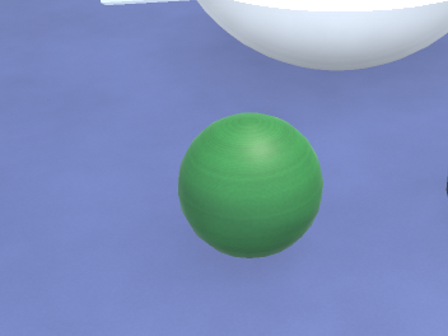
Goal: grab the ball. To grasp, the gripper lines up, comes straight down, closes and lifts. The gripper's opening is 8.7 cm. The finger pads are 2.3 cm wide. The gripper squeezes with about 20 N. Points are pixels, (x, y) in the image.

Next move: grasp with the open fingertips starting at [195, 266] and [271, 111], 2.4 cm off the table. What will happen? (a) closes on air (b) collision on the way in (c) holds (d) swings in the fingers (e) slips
c
